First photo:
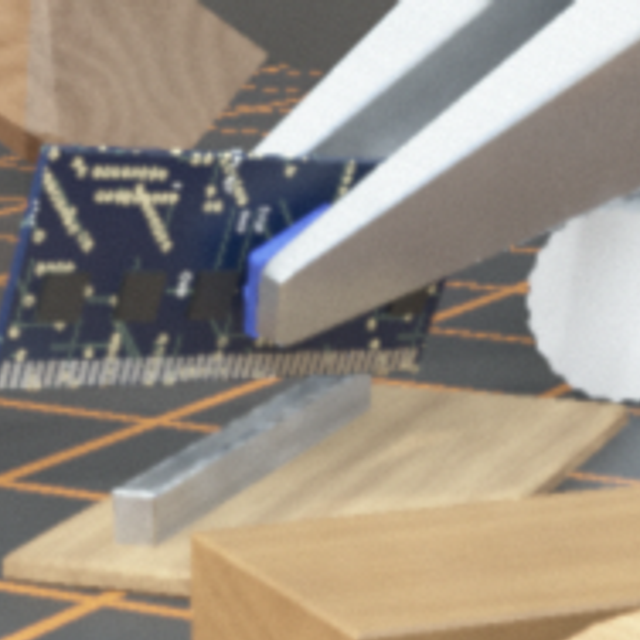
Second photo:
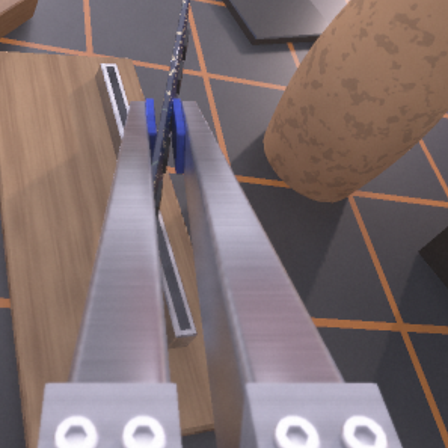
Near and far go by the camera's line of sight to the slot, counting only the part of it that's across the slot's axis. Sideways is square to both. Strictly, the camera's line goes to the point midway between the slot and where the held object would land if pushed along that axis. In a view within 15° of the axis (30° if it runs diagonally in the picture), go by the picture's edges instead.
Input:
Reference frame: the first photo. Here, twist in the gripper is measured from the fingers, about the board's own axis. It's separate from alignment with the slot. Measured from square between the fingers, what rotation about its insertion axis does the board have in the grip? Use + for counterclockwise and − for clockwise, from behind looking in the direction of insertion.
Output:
-11°

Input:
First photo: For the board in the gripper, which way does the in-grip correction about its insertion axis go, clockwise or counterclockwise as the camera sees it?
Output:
counterclockwise

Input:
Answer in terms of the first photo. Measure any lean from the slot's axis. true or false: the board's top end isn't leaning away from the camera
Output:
true

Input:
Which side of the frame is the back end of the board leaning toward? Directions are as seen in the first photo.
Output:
Right

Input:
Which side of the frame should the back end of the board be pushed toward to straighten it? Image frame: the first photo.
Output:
Left

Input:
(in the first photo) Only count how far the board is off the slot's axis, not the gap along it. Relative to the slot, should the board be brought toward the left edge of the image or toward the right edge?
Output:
It should be brought toward the right edge.

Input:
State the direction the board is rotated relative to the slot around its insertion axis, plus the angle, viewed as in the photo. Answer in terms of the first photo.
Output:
clockwise, 25°

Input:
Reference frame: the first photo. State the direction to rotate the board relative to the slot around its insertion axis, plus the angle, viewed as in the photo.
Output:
counterclockwise, 25°
